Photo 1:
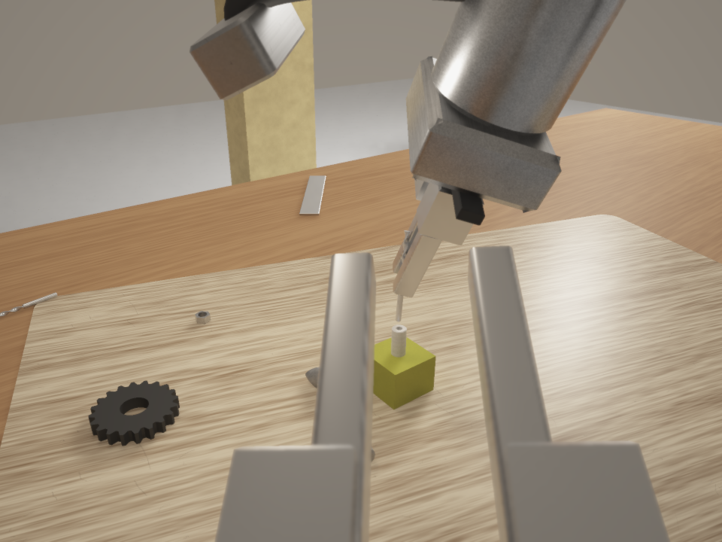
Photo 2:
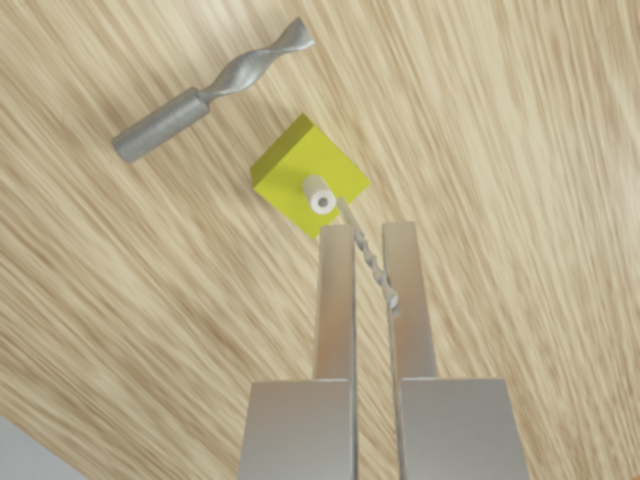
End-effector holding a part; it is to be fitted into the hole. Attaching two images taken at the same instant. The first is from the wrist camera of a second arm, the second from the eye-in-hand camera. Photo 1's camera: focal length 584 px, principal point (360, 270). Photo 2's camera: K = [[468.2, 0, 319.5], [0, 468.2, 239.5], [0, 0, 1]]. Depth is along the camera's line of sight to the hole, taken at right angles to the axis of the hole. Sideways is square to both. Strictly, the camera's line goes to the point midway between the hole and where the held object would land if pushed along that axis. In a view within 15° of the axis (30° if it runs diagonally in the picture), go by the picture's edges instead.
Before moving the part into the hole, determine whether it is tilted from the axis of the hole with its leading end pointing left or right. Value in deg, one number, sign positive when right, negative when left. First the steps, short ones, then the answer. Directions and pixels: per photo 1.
Leading end at (398, 320)
50 mm back along its center line: (406, 241)
If it were straight, that would be at (401, 240)
The difference has a component of 5.0 px right
At about 1.86 px/mm, that's 5.0 / 1.86 = 2.7 mm
Its back end leans asin(2.7 / 50) = 3° that way, so its leading end points left
Answer: -3

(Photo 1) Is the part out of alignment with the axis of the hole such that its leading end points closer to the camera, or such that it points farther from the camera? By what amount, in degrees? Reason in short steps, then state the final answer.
If it were straight, the part would be seen about 60° from end-on
It's seen about 59° from end-on
Its back end leans 60 - 59 = 1° closer to the camera, so its leading end points farther from the camera
Answer: 1° farther

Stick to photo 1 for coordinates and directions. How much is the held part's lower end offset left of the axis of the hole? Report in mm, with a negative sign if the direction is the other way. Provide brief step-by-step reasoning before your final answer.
Leading end at (398, 320), hole at (399, 328)
Gap along the axis ≈ 1.8 mm
Pushed straight in, it lands at (398, 323)
Its miss has a component of 1.4 px left
Scale that way ≈ 1.75 px/mm
Offset = 1.4 / 1.75 = 0.8 mm
Answer: +0.8

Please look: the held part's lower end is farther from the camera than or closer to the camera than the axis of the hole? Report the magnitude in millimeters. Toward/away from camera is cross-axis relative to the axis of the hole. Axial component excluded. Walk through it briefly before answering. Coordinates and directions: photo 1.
Photo 1: leading end at (398, 320), hole at (399, 328)
Photo 2: leading end at (340, 200), hole at (323, 202)
Let g be the gap along the axis, d the offset away from photo 1's camera, and s the offset to the right in photo 1
s ≈ -0.8 mm
In photo 1 it looks 4.3 mm out along the axis: 0.86 g + 0.52 d = 4.3
In photo 2 it looks 5.3 mm across the axis (right is positive): 0.91 d - 0.41 s = 5.3
Solving: g = 1.7 mm, d = 5.5 mm
Answer: 5.5 mm farther
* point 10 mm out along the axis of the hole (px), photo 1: (399, 313)
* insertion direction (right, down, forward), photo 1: [-0.01, 0.90, 0.43]
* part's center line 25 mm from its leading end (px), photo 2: (359, 236)
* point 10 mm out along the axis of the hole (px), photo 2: (329, 214)
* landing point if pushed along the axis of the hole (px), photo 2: (338, 198)
